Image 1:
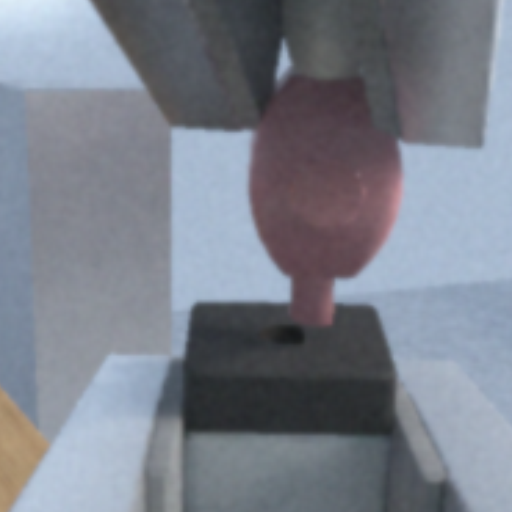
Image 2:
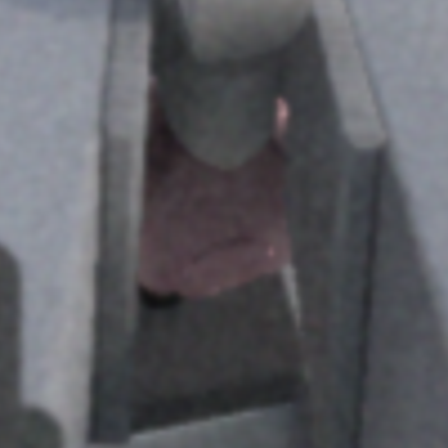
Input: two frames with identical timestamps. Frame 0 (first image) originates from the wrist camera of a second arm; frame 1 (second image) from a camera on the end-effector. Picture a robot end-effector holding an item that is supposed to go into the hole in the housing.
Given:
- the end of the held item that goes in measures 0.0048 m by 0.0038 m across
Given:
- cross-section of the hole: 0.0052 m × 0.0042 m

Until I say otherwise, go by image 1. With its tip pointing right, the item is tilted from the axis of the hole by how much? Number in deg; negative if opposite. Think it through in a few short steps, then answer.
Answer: Tip at (315, 317)
20 mm back along its center line: (325, 96)
If it were straight, that would be at (325, 96)
The difference has a component of 0.0 px right
At about 11.85 px/mm, that's 0.0 / 11.85 = 0.0 mm
Its rear end leans asin(0.0 / 20) = 0° that way
Final answer: 0
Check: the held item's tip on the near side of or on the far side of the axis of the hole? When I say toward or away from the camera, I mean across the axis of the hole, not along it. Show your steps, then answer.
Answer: Image 1: tip at (315, 317), hole at (287, 334)
Image 2: tip at (196, 270), hole at (160, 278)
Let g be the gap along the axis, d the offset away from image 1's camera, and s the offset to the right in image 1
s ≈ 2.5 mm
In image 1 it looks 1.7 mm out along the axis: 0.93 g + 0.36 d = 1.7
In image 2 it looks 0.8 mm out along the axis: 0.46 g + 0.86 d + 0.21 s = 0.8
Solving: g = 2.1 mm, d = -0.8 mm
Final answer: near side
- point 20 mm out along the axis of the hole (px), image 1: (294, 118)
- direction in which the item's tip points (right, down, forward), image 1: [-0.02, 0.93, 0.38]
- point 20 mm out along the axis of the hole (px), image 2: (170, 138)
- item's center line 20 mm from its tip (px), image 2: (211, 126)
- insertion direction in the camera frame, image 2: [-0.03, 0.63, 0.78]
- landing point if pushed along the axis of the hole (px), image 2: (195, 283)
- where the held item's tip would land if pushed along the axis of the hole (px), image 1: (314, 338)
